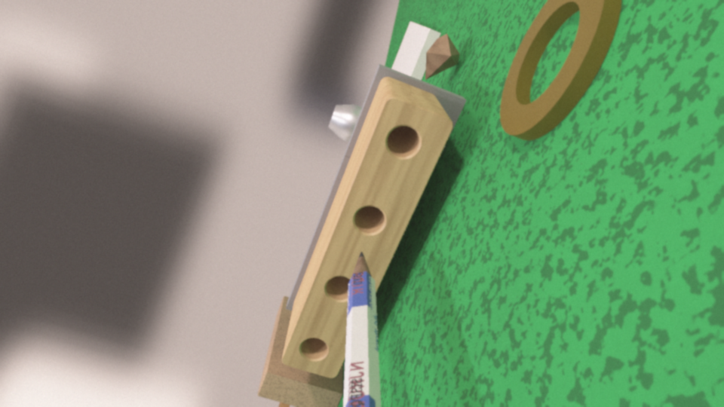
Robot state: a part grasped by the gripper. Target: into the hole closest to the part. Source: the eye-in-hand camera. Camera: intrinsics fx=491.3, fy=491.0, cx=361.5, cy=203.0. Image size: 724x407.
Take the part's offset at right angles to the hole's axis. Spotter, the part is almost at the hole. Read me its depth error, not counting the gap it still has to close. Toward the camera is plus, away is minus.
-10 mm
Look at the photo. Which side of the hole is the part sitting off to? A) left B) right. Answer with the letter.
A
